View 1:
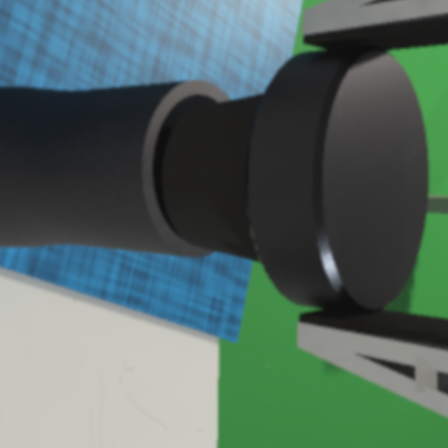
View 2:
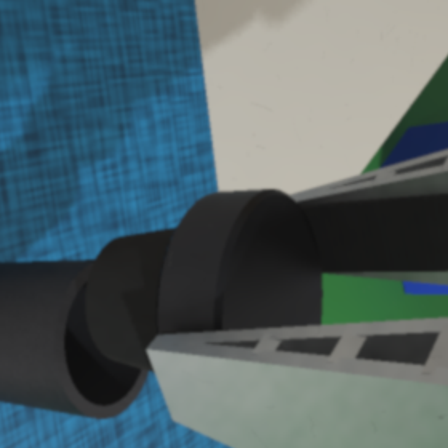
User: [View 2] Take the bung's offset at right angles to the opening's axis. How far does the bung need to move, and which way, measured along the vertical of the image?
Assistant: 9 mm toward the bottom
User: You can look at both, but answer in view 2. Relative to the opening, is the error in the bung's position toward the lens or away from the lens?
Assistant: Toward the lens
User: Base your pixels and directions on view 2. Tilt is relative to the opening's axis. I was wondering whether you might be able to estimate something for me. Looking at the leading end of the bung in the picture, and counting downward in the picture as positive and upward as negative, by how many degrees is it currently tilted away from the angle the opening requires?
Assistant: -2.1°
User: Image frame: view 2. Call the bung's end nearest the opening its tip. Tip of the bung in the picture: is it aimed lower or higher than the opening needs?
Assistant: higher
